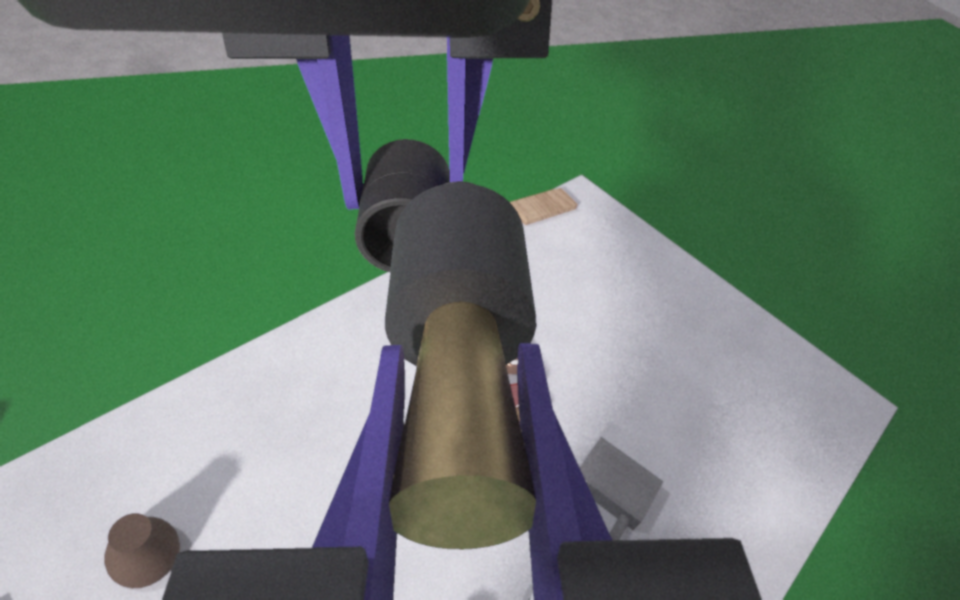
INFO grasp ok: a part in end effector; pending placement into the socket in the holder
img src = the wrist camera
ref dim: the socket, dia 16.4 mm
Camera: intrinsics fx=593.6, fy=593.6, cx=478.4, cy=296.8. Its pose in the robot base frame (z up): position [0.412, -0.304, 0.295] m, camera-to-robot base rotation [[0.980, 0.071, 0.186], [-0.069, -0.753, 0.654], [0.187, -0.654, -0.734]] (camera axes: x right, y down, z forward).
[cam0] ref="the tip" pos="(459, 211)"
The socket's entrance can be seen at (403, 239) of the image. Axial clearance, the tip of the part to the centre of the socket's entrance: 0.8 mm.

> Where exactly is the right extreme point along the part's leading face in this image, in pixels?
(494, 213)
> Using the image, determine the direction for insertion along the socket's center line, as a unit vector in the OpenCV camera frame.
[-0.04, -0.69, 0.73]
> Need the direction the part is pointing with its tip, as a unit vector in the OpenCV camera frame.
[-0.03, -0.68, 0.73]
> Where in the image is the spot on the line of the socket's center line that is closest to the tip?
(402, 242)
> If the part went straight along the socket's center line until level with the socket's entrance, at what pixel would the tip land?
(459, 209)
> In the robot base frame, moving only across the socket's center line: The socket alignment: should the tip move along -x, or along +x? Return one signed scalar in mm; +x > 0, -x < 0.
-10.2
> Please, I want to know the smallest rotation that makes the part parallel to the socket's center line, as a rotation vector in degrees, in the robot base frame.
[0, 0, 1]
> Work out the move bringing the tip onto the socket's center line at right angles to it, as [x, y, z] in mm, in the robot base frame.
[-10.2, -0.4, -9.3]
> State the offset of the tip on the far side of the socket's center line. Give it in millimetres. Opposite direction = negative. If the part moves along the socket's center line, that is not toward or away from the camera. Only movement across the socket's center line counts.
-8.2
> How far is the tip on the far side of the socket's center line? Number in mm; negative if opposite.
-8.2
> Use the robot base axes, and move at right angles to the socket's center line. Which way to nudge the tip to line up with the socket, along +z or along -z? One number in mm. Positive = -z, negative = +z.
+9.3
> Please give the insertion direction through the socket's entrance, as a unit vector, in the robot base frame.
[0.05, 0.99, -0.09]
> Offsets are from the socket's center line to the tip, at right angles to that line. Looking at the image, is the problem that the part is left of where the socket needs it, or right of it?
It's right of it.
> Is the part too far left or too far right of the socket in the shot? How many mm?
Right, 11.1 mm
